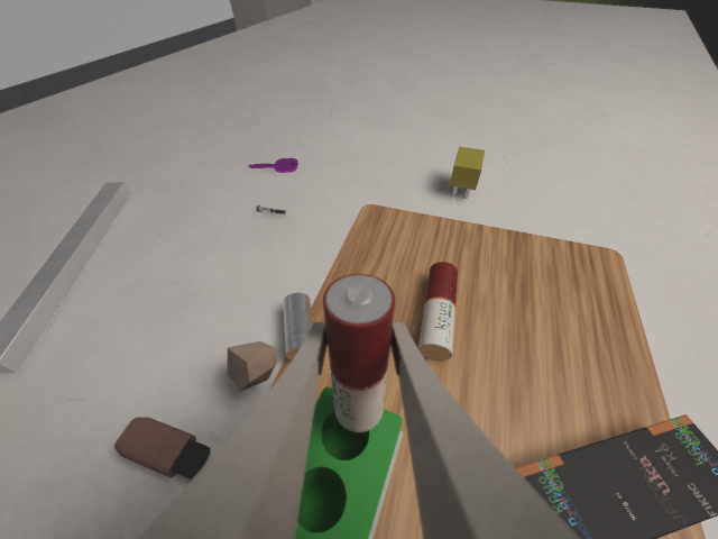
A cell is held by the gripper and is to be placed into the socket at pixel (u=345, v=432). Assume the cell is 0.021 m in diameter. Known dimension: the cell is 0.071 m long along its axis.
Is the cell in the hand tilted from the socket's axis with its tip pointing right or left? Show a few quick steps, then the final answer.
Tip at [359, 407]
50 mm back along its center line: [359, 338]
If it were straight, that would be at [356, 354]
The difference has a component of 4.7 px right
At about 3.07 px/mm, that's 4.7 / 3.07 = 1.5 mm
Its back end leans asin(1.5 / 50) = 2° that way, so its tip points left
So: left
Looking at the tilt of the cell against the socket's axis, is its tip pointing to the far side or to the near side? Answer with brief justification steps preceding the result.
If it were straight, the cell would be seen about 18° from end-on
It's seen about 25° from end-on
Its back end leans 25 - 18 = 7° to the far side, so its tip points to the near side
So: near side
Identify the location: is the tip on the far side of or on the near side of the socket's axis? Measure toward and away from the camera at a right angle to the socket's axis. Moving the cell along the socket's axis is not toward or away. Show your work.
Tip at [359, 407], socket at [345, 432]
Gap along the axis ≈ 11.1 mm
Pushed straight in, it lands at [359, 415]
Its miss has a component of 15.5 px to the far side
Scale that way ≈ 2.35 px/mm
Offset = 15.5 / 2.35 = 6.6 mm
So: far side
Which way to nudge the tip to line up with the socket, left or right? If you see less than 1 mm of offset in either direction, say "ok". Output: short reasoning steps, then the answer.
Tip at [359, 407], socket at [345, 432]
Gap along the axis ≈ 11.1 mm
Pushed straight in, it lands at [359, 415]
Its miss has a component of 15.8 px right
Scale that way ≈ 2.21 px/mm
Offset = 15.8 / 2.21 = 7.1 mm
So: left
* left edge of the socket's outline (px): [321, 436]
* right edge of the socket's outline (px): [369, 429]
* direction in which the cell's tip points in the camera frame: [0.00, 0.74, 0.67]
